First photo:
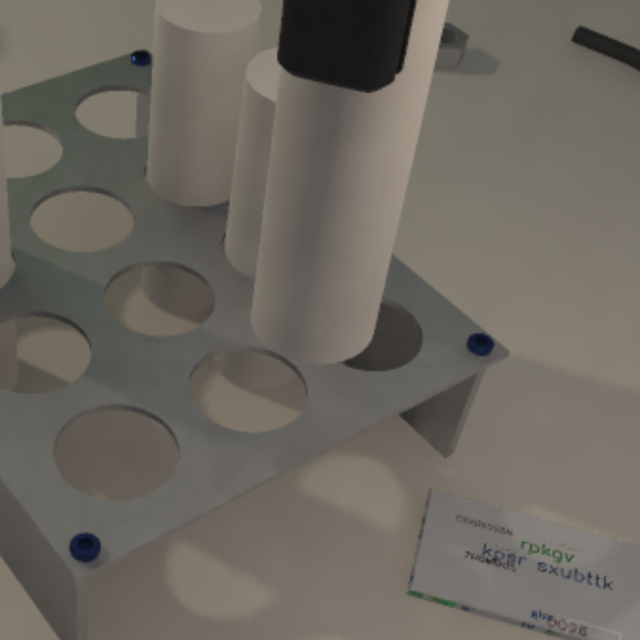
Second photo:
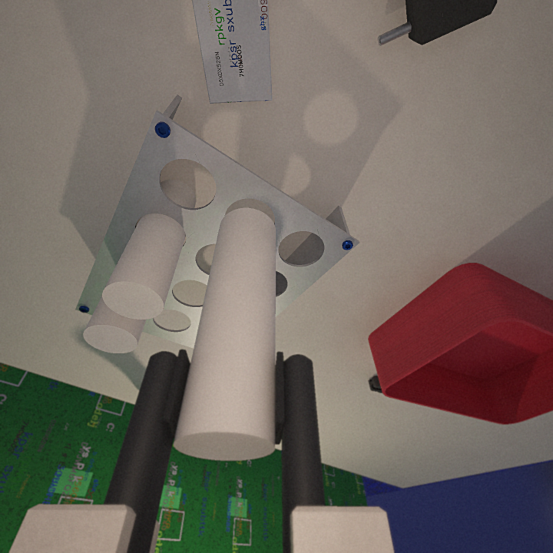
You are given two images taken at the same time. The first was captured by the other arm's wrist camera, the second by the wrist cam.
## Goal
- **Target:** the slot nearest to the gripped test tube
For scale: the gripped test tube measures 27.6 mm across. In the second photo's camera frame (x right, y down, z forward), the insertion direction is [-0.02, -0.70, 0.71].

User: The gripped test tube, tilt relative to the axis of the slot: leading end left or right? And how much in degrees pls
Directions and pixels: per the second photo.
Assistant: 1° right

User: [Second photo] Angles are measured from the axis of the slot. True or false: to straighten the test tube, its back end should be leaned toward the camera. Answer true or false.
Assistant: true

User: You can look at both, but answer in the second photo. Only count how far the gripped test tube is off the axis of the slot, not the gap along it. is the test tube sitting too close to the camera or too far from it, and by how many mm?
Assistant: too close to the camera, 12 mm

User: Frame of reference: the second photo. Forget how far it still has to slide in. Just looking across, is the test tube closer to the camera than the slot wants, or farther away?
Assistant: closer
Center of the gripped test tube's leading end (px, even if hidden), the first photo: [311, 325]
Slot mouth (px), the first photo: [248, 387]
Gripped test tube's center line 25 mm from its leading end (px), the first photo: [327, 235]
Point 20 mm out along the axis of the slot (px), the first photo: [257, 328]
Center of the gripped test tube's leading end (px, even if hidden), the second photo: [247, 230]
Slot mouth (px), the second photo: [249, 220]
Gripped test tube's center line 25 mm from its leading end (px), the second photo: [244, 266]
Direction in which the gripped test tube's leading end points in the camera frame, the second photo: [0.00, -0.72, 0.69]
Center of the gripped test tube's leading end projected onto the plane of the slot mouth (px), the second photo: [250, 202]
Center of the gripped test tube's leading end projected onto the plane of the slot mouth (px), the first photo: [295, 403]
